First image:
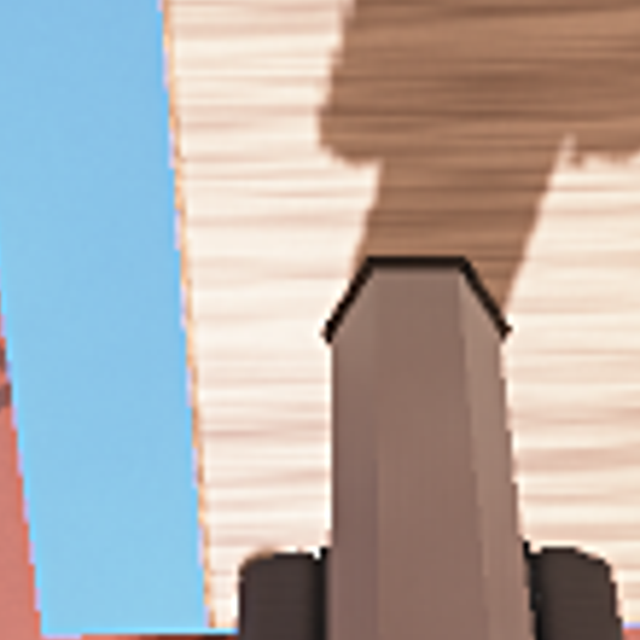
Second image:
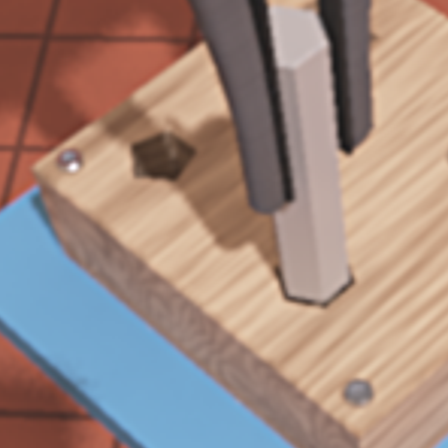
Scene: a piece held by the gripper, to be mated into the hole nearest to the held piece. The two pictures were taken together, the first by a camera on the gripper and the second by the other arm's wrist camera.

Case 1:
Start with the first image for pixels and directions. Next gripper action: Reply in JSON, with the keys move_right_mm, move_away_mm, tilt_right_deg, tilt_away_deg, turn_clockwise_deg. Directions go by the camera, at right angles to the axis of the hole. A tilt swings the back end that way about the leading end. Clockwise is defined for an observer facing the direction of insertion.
{"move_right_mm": 0.0, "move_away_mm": 0.0, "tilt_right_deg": 0, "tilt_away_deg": 0, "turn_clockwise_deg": 0}
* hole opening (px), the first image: (416, 331)
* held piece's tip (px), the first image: (416, 332)
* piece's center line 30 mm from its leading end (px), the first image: (426, 551)
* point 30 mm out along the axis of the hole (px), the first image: (426, 550)
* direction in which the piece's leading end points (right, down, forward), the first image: [0.00, -0.58, 0.82]
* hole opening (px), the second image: (314, 275)
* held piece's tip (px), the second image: (314, 275)
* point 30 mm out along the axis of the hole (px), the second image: (298, 150)
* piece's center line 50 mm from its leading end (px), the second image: (284, 46)
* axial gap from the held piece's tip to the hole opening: 0.2 mm
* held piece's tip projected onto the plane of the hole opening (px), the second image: (314, 275)
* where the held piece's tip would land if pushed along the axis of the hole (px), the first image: (416, 331)
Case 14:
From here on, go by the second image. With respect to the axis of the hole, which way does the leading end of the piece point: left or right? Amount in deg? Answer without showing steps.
0 degrees
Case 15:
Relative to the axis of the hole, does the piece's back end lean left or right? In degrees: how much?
0 degrees
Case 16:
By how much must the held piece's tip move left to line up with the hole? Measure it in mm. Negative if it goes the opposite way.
0.0
